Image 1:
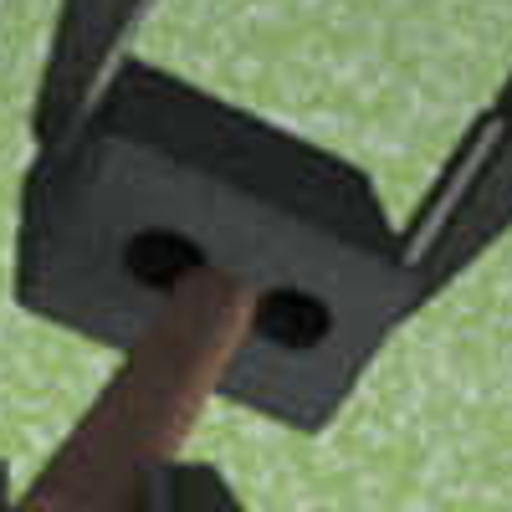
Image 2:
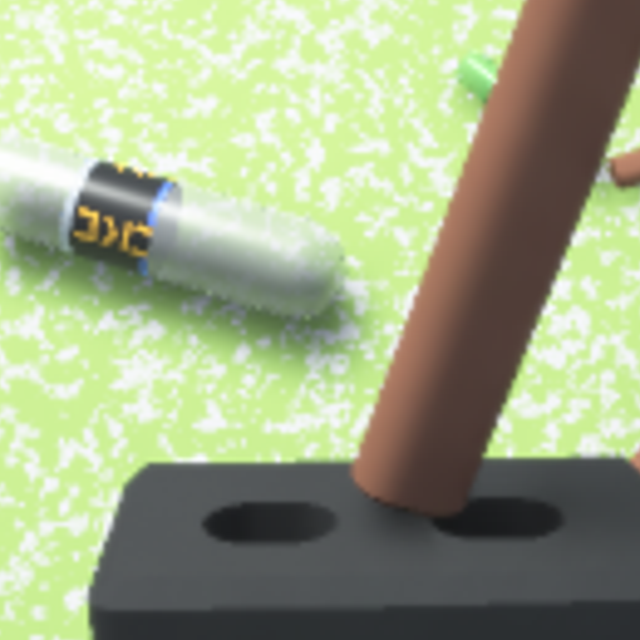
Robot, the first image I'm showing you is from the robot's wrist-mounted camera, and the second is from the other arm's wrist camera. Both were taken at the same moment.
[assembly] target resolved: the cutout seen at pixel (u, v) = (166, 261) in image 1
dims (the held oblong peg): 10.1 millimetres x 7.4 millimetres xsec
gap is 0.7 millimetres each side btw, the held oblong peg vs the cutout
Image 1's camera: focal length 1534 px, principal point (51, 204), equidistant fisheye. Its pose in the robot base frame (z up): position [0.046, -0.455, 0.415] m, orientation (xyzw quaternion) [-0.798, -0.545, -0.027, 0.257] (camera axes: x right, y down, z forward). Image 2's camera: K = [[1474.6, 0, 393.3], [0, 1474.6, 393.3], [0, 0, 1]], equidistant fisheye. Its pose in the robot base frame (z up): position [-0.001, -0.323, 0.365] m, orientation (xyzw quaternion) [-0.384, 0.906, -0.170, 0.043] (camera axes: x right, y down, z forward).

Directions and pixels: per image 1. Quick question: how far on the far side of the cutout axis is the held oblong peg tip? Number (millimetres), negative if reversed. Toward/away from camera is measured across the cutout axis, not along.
5
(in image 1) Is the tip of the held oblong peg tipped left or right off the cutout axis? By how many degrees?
12° right
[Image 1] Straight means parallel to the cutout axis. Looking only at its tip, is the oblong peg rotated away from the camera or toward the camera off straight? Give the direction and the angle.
Away from the camera, 16°
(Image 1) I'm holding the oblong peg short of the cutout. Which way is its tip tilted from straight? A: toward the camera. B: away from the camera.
B
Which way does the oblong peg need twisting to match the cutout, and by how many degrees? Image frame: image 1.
Clockwise, 6°
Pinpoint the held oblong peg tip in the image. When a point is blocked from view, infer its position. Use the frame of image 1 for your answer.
(216, 297)
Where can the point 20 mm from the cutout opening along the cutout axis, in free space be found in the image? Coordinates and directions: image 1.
(175, 337)
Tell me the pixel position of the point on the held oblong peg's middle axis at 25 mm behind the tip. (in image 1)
(183, 350)
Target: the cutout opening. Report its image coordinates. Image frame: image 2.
(497, 518)
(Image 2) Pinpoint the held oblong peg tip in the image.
(405, 494)
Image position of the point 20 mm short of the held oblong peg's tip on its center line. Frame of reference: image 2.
(487, 282)
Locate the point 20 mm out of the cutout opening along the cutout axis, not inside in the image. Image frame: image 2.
(502, 289)
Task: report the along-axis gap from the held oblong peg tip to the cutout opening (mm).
2
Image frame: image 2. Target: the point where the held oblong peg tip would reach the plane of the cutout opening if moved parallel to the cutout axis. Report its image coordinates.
(405, 516)
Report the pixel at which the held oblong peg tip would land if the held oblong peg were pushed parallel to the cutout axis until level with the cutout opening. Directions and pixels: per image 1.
(215, 290)
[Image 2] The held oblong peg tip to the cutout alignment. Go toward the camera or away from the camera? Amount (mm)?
0 mm
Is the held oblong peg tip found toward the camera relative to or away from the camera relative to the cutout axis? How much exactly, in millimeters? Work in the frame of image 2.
0 mm
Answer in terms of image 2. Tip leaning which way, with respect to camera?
Away from the camera.
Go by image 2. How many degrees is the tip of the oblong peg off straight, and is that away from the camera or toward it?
4°, away from the camera
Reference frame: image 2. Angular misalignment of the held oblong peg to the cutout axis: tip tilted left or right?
left
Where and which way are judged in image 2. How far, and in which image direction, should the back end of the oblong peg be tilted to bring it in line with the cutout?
19° to the left
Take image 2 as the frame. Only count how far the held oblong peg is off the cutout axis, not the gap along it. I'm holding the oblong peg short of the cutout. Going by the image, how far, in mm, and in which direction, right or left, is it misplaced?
8 mm, left
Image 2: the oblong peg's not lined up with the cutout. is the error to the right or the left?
to the left
